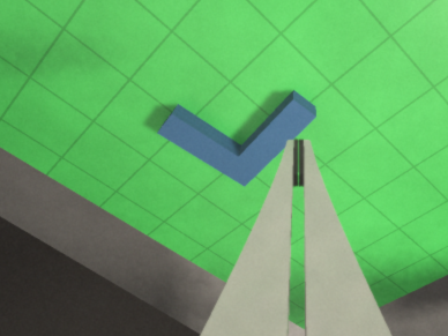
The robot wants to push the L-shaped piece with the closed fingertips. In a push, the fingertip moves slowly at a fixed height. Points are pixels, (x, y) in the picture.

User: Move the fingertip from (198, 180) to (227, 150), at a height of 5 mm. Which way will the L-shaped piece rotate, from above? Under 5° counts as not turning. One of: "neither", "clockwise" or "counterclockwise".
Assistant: neither
